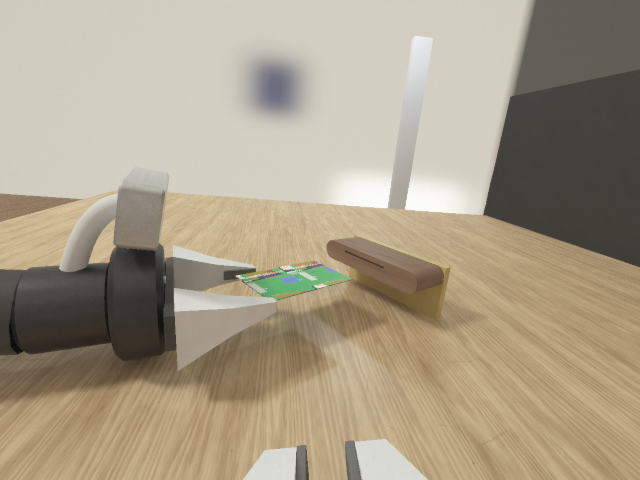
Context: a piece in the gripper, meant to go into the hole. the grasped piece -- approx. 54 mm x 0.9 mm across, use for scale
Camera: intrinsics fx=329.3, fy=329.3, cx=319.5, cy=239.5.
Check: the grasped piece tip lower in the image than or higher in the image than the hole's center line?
Lower

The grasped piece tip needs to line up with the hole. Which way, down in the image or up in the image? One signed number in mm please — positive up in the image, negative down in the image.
+4.6

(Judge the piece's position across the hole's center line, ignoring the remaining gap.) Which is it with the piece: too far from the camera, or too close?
Too far from the camera, 2.6 mm.

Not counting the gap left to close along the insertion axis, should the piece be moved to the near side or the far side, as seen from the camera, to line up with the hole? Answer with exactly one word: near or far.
near

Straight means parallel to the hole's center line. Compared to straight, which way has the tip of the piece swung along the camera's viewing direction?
Away from the camera

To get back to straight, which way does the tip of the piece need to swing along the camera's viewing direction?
Toward the camera

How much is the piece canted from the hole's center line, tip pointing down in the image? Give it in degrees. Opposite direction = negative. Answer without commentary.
-1.5

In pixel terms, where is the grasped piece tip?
[332, 269]

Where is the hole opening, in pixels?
[363, 258]

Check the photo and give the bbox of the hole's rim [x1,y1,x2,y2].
[345, 250, 383, 268]

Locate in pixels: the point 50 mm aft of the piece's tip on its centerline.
[289, 279]

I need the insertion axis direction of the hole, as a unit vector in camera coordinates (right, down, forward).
[0.79, -0.09, 0.61]

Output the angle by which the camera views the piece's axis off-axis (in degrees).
48.2°

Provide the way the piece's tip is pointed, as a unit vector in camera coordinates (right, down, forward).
[0.75, -0.11, 0.65]

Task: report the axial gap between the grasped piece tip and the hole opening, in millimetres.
39.9 mm

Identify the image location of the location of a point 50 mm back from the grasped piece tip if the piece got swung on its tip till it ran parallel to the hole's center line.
[287, 278]

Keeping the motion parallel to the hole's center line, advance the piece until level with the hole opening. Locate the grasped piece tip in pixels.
[362, 263]
